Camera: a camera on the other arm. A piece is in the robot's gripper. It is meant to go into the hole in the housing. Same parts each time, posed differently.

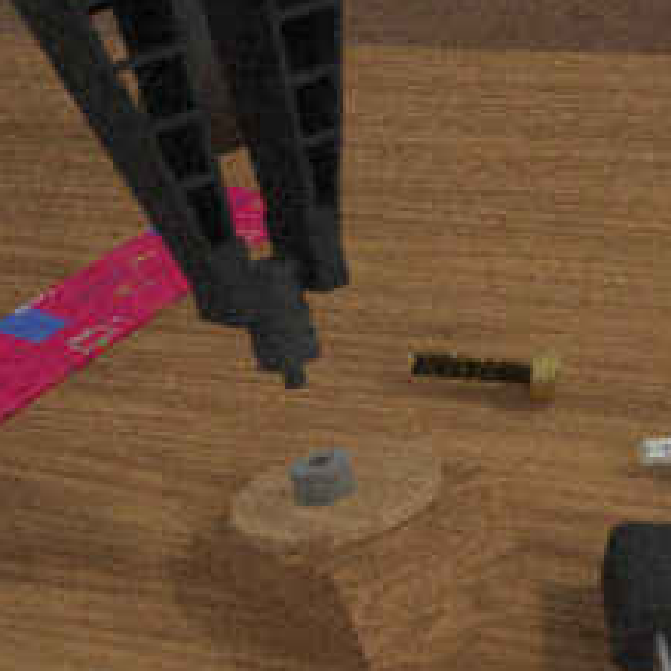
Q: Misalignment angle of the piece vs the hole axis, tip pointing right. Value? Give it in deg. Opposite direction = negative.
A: 0
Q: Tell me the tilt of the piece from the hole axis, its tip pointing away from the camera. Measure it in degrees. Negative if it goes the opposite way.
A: 0
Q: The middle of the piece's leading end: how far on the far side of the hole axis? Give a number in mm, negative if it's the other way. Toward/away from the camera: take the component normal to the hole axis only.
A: 0.0
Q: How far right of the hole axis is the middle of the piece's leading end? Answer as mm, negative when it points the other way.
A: 0.0
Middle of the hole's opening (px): (318, 461)
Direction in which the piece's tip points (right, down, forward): [0.28, 0.88, 0.40]

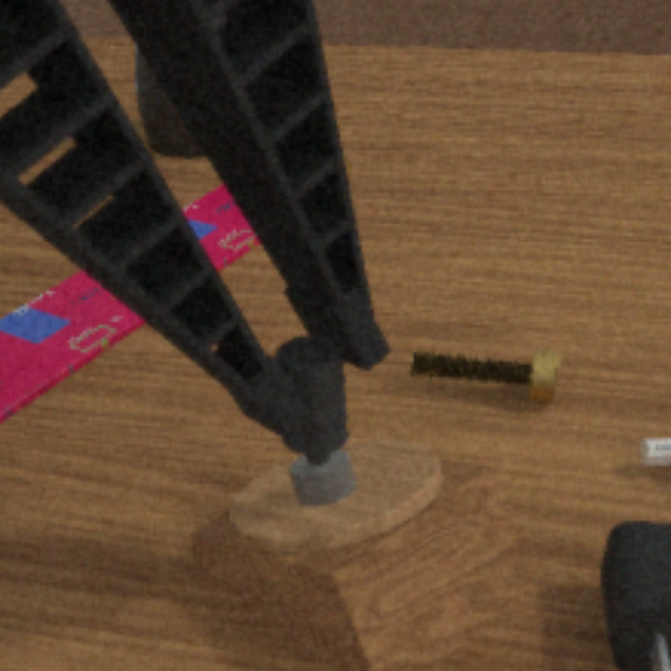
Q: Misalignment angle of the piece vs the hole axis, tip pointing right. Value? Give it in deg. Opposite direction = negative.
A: -9
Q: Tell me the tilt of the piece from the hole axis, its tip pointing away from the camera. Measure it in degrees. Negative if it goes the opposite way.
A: 18
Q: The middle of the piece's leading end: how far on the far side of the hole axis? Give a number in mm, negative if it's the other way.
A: -4.9
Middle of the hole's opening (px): (318, 461)
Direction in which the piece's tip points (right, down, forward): [0.10, 0.75, 0.66]
